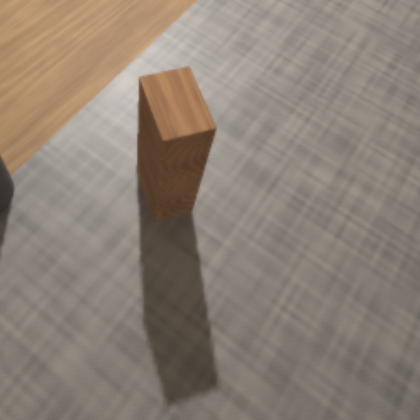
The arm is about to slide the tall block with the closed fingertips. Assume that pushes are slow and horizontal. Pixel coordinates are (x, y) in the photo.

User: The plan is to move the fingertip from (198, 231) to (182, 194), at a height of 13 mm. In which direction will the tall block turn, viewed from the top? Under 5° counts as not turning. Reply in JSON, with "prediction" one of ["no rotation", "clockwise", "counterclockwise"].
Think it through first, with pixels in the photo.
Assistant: In the photo, it goes mostly up.
The center of mass is at (169, 153). Projected to the push's height, it's at (165, 180).
The push's line passes right of the center of mass.
Pushing up, right of the center of mass, turns it counterclockwise.
Answer: {"prediction": "counterclockwise"}
